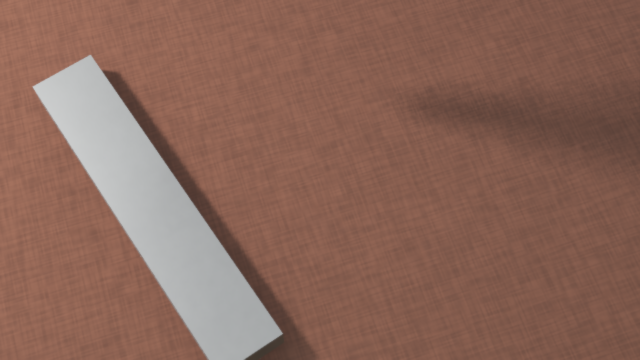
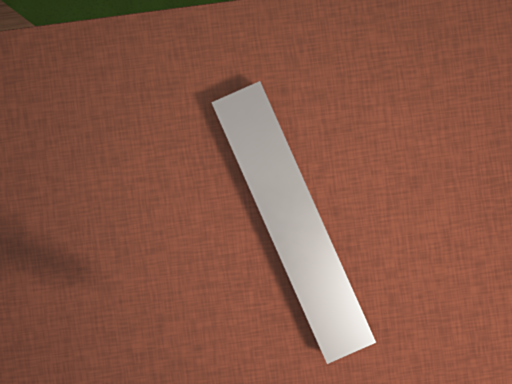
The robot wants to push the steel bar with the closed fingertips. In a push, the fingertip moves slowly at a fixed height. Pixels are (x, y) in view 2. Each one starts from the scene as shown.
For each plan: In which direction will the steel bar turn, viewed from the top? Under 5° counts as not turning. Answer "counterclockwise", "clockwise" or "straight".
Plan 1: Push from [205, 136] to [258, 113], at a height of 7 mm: clockwise
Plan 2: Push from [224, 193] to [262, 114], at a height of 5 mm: clockwise
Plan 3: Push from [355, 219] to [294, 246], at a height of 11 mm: clockwise
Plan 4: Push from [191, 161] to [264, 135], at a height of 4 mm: clockwise
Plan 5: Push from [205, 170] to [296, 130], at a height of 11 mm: clockwise
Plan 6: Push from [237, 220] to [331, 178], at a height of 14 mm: clockwise
